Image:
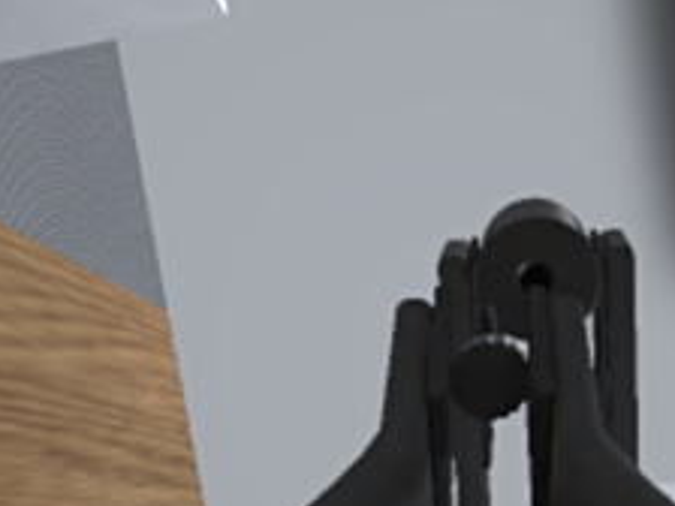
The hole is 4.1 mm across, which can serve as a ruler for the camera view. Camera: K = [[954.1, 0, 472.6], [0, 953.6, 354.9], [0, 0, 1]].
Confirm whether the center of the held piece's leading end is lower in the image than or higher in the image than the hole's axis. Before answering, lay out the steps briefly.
Tip at (489, 317), hole at (536, 281)
Gap along the axis ≈ 9.2 mm
Pushed straight in, it lands at (492, 301)
Its miss has a component of 20.1 px down in the image
Scale that way ≈ 8.18 px/mm
Offset = 20.1 / 8.18 = 2.5 mm
So: lower
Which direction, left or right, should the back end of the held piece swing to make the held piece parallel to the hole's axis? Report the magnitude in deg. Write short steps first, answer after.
Tip at (489, 317)
20 mm back along its center line: (490, 363)
If it were straight, that would be at (482, 364)
The difference has a component of 7.8 px right
At about 10.96 px/mm, that's 7.8 / 10.96 = 0.7 mm
Its back end leans asin(0.7 / 20) = 2° that way, so its tip points left
So: left, 2°
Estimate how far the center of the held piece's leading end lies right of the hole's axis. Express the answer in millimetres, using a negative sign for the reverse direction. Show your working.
Tip at (489, 317), hole at (536, 281)
Gap along the axis ≈ 9.2 mm
Pushed straight in, it lands at (492, 301)
Its miss has a component of 44.4 px left
Scale that way ≈ 8.32 px/mm
Offset = 44.4 / 8.32 = 5.3 mm
So: -5.3
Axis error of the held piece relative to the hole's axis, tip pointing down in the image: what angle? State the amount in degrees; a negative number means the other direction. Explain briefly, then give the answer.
Tip at (489, 317)
20 mm back along its center line: (490, 363)
If it were straight, that would be at (482, 364)
The difference has a component of 0.5 px up in the image
At about 10.58 px/mm, that's 0.5 / 10.58 = 0.0 mm
Its back end leans asin(0.0 / 20) = 0° that way
So: 0
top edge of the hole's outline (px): (537, 264)
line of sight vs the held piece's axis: 12°
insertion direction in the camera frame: [0.05, -0.25, 0.97]
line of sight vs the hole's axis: 10°
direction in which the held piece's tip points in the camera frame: [0.02, -0.25, 0.97]
